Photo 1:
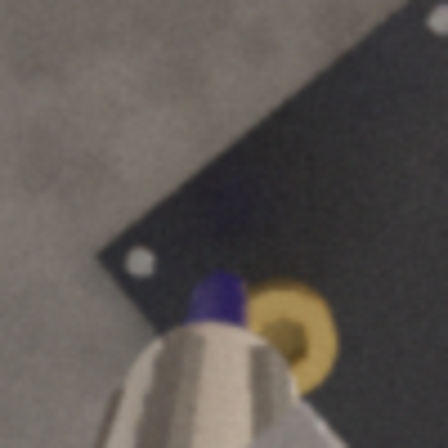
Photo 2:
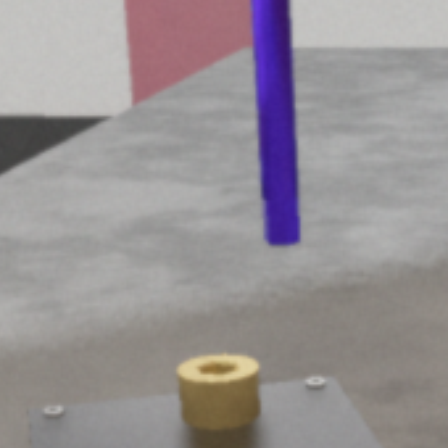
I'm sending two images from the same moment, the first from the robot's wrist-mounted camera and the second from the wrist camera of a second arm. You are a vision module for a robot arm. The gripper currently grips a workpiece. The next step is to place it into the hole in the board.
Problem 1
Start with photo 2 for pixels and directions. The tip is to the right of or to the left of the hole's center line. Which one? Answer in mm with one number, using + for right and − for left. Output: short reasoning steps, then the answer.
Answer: Tip at x=282, y=242, hole at x=218, y=367
Gap along the axis ≈ 26.6 mm
Pushed straight in, it lands at x=288, y=360
Its miss has a component of 70.4 px right
Scale that way ≈ 4.6 px/mm
Offset = 70.4 / 4.6 = 15.3 mm
Answer: 15.3
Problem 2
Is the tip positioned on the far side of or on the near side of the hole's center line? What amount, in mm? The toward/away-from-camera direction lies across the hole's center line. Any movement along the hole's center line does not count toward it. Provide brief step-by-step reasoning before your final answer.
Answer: Tip at x=282, y=242, hole at x=218, y=367
Gap along the axis ≈ 26.6 mm
Pushed straight in, it lands at x=288, y=360
Its miss has a component of 3.4 px to the far side
Scale that way ≈ 1.48 px/mm
Offset = 3.4 / 1.48 = 2.3 mm
Answer: Far side, 2.3 mm
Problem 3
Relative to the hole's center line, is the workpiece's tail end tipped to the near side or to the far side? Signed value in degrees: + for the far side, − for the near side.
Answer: 0
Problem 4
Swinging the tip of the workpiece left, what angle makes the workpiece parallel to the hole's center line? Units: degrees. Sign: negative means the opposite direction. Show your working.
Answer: Tip at x=282, y=242
30 mm back along its center line: x=275, y=101
If it were straight, that would be at x=275, y=101
The difference has a component of 0.0 px left
At about 4.85 px/mm, that's 0.0 / 4.85 = 0.0 mm
Its tail end leans asin(0.0 / 30) = 0° that way
Answer: 0
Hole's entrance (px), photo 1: x=281, y=344
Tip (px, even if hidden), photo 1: x=220, y=297
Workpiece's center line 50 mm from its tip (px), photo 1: x=214, y=372
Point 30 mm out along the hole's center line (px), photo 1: x=286, y=386
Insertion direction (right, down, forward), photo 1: [0.03, -0.32, 0.95]
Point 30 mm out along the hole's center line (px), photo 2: x=209, y=233
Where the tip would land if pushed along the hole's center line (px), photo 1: x=223, y=268
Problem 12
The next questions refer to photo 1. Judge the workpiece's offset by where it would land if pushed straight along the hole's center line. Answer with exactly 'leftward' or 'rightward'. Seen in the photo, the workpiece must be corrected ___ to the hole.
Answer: rightward
